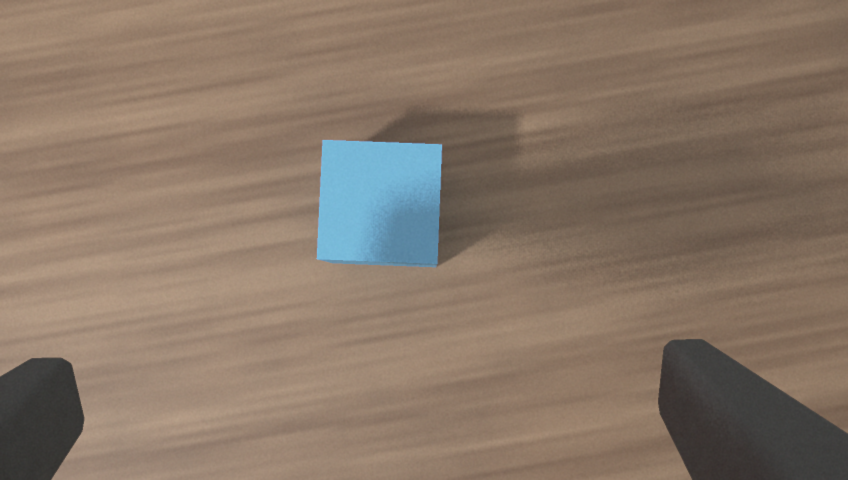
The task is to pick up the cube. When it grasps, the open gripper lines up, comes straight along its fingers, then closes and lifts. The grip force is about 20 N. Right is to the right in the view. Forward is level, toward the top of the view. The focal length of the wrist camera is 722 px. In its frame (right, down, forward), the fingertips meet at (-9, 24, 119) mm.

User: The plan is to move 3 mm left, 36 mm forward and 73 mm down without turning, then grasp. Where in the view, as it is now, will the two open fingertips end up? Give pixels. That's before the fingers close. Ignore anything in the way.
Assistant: (203, 219) and (560, 208)

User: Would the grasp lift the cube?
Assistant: Yes
